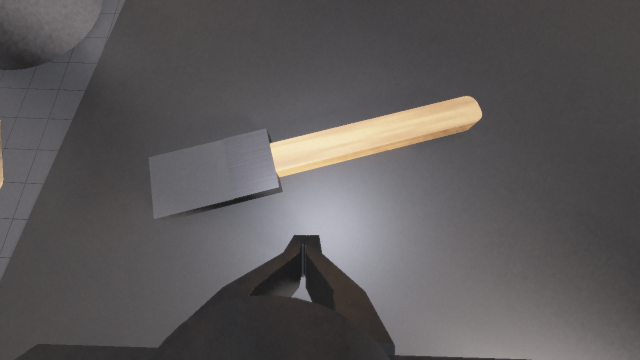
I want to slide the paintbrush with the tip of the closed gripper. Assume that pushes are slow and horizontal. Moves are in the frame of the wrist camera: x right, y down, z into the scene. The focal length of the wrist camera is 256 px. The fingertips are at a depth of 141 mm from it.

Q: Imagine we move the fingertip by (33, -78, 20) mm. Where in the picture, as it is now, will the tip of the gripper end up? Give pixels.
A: (360, 118)

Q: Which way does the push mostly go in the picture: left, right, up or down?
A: up

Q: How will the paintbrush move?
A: It slides, and turns counterclockwise by about 20° (seen from above).

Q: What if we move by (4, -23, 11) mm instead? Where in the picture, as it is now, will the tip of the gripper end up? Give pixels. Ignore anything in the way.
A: (314, 205)
